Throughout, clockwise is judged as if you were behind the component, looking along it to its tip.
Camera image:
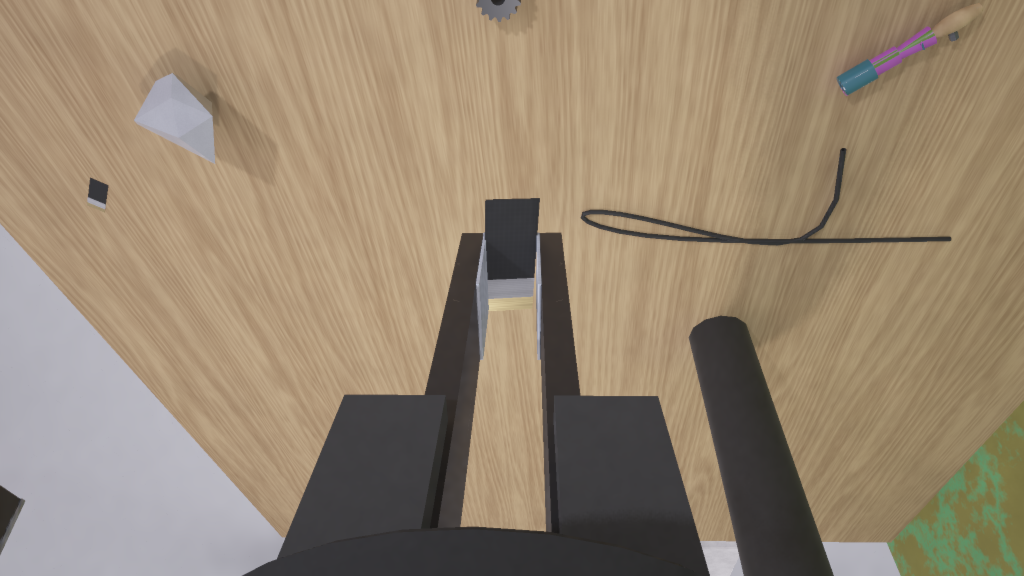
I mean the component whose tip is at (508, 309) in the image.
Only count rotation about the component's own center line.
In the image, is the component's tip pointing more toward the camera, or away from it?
away
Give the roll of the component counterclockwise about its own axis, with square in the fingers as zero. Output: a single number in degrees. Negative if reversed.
11
